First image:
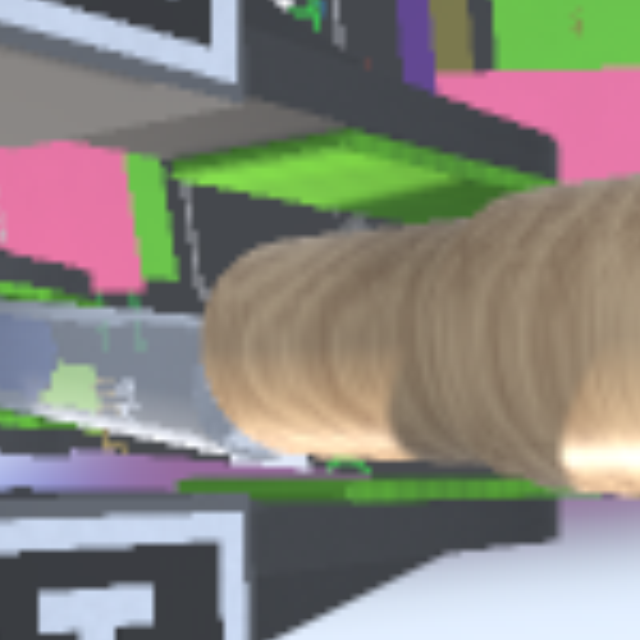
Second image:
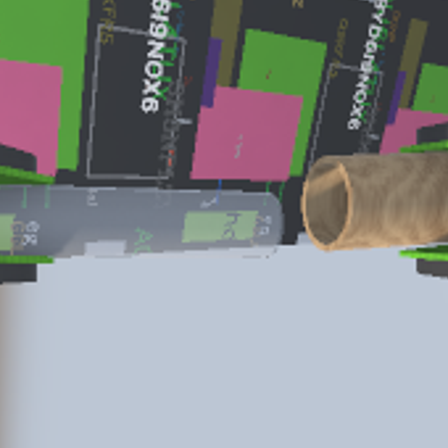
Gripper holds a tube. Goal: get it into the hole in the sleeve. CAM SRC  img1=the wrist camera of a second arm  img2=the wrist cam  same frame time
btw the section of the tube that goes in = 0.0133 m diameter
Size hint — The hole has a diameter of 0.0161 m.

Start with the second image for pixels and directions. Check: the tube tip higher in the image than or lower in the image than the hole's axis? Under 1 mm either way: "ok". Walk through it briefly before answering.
Tip at (270, 225), hole at (325, 204)
Gap along the axis ≈ 10.7 mm
Pushed straight in, it lands at (318, 223)
Its miss has a component of 18.4 px down in the image
Scale that way ≈ 4.96 px/mm
Offset = 18.4 / 4.96 = 3.7 mm
Answer: lower
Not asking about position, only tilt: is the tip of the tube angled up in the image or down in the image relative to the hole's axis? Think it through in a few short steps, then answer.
Tip at (270, 225)
50 mm back along its center line: (19, 220)
If it were straight, that would be at (19, 240)
The difference has a component of 20.0 px up in the image
At about 5.4 px/mm, that's 20.0 / 5.4 = 3.7 mm
Its back end leans asin(3.7 / 50) = 4° that way, so its tip points down in the image
Answer: down
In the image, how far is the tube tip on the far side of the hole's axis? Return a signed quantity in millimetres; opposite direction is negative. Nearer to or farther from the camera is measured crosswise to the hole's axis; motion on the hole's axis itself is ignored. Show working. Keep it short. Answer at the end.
The second image: tip at (270, 225), hole at (325, 204)
The first image: tip at (266, 392), hole at (304, 348)
Let g be the gap along the axis, d the offset away from the second image's camera, and s the offset downward in the second image
s ≈ 3.7 mm
In the second image it looks 10.5 mm out along the axis: 0.87 g + 0.5 d - 0.01 s = 10.5
In the first image it looks 3.6 mm out along the axis: 0.51 g - 0.85 d + 0.11 s = 3.6
Solving: g = 10.6 mm, d = 2.6 mm
Answer: 2.6
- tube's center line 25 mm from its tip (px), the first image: (145, 374)
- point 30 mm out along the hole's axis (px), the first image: (144, 353)
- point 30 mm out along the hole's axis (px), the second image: (181, 211)
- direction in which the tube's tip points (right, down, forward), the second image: [0.98, 0.00, 0.18]
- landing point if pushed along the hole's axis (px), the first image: (329, 392)
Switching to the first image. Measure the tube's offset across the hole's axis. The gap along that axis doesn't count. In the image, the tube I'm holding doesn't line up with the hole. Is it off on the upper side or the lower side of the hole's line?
lower
